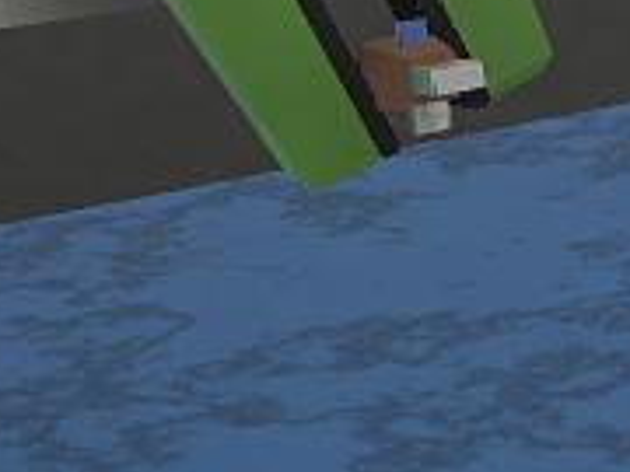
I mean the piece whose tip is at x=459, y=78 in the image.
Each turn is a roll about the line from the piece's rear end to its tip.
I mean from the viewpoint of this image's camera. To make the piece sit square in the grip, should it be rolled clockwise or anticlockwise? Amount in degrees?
Anticlockwise, 17°
